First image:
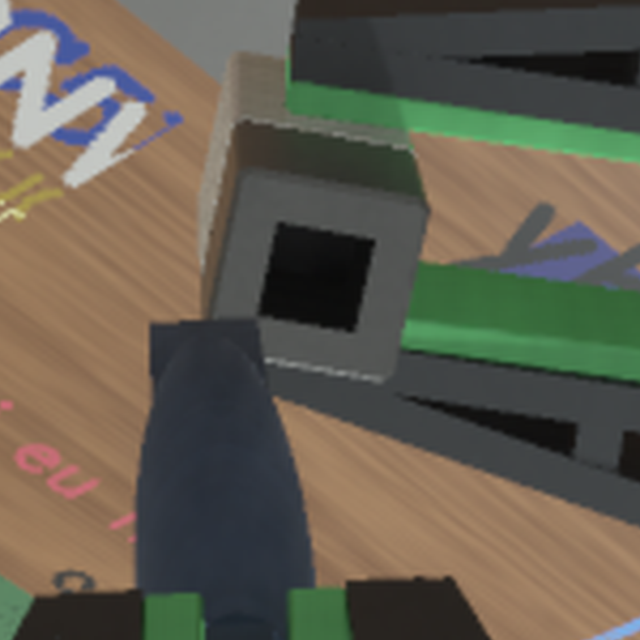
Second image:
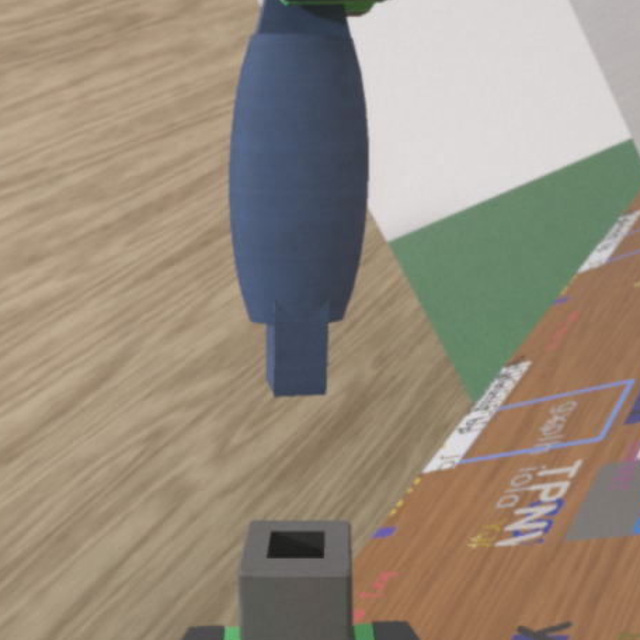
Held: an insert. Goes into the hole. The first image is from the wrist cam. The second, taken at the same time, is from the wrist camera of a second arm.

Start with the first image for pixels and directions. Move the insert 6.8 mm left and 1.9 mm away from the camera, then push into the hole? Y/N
No. That move goes the wrong way. Swing the insert's tail end 2 degrees away from the camera, pivoting on its tip. Turn it 13 degrees clockwise, as seen from its tail end. Shift the insert 6.8 mm right and 1.9 mm away from the camera. Then slide it straight in.

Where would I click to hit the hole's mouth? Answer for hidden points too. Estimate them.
[316, 277]

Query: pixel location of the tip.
[204, 369]

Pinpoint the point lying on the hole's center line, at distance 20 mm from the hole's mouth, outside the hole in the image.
[337, 426]

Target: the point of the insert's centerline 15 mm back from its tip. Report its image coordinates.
[216, 490]

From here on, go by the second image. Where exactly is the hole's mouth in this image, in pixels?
[296, 544]

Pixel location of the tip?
[295, 387]

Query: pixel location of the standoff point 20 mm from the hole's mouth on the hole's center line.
[291, 369]

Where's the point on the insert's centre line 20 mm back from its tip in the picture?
[298, 210]

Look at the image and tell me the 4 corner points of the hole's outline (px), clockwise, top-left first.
[270, 530], [325, 530], [324, 558], [266, 558]

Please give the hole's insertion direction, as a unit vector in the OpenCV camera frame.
[0.03, 0.97, 0.25]

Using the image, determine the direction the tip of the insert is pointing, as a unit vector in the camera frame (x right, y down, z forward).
[-0.02, 0.96, 0.27]

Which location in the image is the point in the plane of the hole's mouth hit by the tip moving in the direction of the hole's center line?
[298, 514]

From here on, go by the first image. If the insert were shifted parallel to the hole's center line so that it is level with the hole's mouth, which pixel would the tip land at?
[201, 258]
